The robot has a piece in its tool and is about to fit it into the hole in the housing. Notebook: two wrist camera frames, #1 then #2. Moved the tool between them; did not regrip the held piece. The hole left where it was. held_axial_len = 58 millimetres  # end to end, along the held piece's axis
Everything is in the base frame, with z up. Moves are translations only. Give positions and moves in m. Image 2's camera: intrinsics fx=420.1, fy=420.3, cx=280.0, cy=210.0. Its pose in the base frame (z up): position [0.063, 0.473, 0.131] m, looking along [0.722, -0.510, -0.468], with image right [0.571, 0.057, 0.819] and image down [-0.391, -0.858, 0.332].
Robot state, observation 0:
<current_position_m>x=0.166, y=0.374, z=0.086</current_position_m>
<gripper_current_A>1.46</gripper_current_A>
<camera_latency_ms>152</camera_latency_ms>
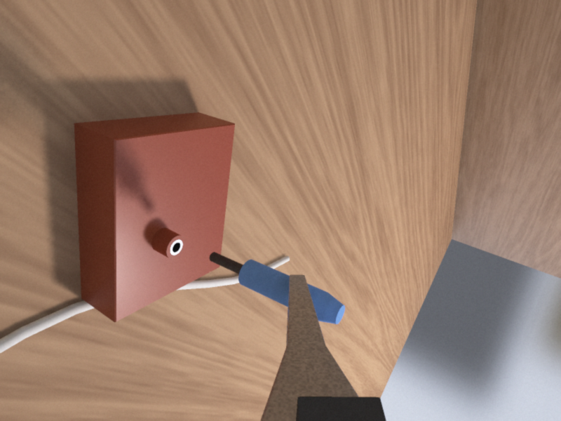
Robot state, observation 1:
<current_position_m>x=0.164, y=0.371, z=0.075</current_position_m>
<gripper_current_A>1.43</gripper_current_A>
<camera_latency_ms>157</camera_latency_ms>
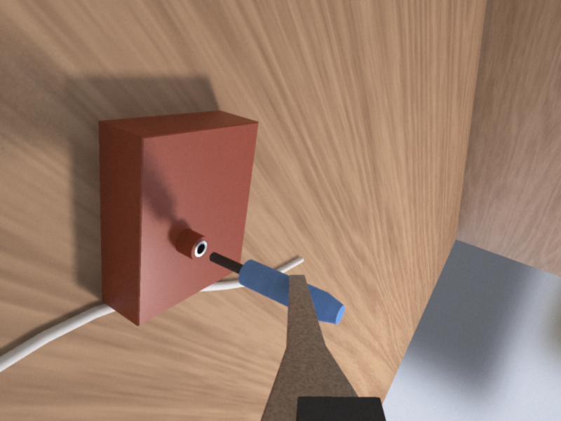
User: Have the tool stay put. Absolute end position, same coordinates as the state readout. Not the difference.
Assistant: x=0.164, y=0.371, z=0.075
